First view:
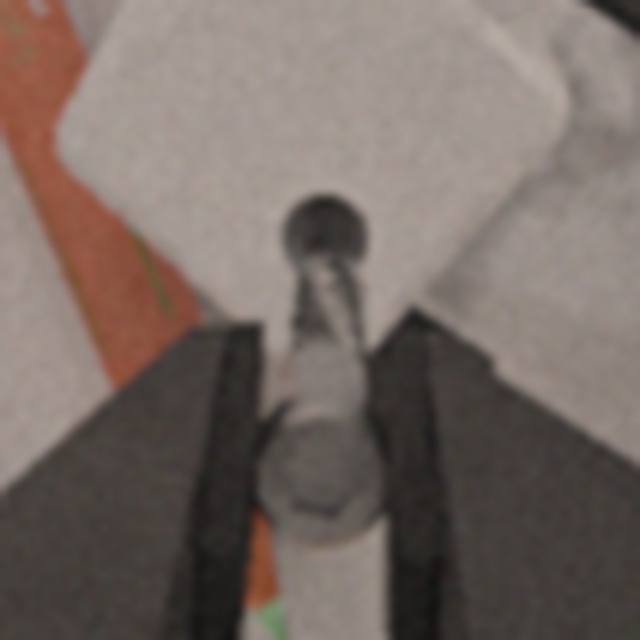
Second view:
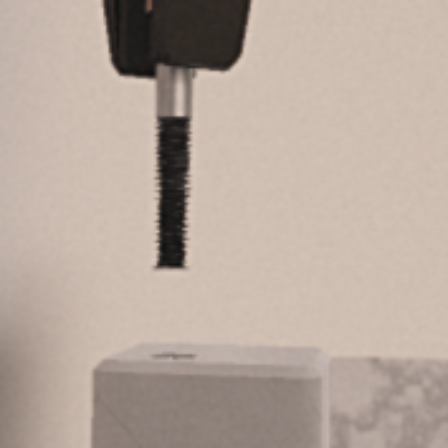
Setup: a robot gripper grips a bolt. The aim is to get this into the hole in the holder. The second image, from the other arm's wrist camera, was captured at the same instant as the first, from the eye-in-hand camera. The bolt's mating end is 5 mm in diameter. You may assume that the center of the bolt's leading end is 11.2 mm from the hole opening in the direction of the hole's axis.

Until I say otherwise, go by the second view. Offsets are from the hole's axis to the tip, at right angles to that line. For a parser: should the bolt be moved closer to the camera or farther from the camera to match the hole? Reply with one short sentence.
It should be moved farther from the camera.
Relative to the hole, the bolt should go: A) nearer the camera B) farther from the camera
B
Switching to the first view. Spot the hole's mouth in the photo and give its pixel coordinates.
(325, 238)
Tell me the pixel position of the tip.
(329, 289)
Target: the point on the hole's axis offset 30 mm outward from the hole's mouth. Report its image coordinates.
(319, 368)
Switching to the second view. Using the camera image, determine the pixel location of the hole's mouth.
(171, 356)
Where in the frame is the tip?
(171, 269)
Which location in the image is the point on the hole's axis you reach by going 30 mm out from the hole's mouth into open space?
(176, 124)
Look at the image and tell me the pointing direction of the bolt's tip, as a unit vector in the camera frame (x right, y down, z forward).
[-0.02, 1.00, -0.02]
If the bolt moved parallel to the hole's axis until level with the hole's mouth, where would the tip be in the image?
(169, 356)
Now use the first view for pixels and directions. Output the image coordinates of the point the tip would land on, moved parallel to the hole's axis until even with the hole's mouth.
(330, 246)
